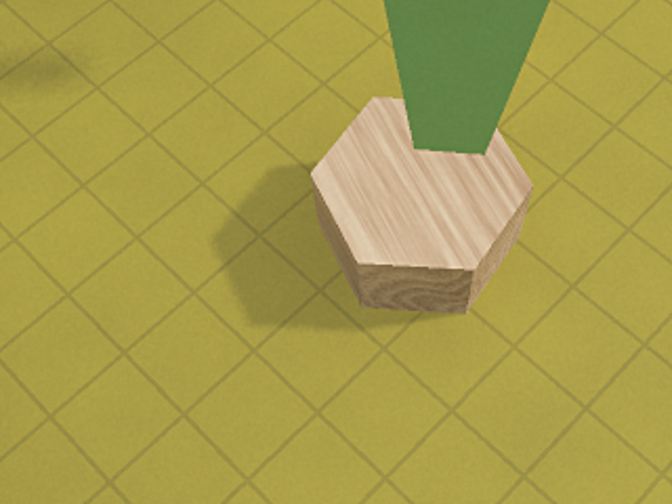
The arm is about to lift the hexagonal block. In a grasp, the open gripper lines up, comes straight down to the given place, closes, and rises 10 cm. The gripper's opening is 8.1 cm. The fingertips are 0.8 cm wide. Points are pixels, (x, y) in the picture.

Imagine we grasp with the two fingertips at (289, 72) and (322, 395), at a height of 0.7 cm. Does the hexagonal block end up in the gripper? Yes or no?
No
